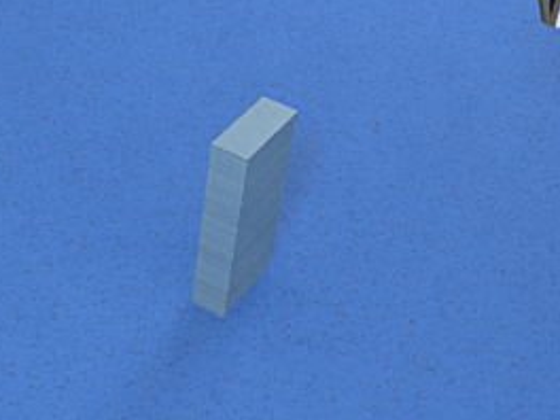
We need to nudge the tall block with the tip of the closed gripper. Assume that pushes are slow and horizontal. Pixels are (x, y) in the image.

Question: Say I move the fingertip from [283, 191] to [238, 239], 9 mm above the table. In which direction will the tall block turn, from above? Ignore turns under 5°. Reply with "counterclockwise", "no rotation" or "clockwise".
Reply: counterclockwise
